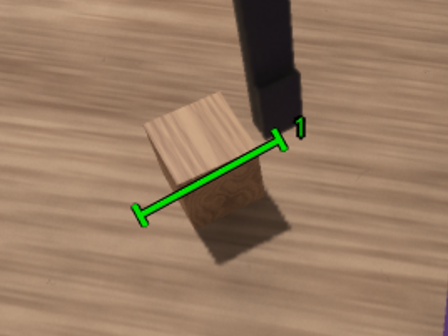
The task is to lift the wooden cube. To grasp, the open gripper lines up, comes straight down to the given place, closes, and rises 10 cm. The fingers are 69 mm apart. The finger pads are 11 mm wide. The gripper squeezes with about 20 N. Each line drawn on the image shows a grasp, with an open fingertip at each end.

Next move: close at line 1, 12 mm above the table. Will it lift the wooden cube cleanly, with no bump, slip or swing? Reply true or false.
true
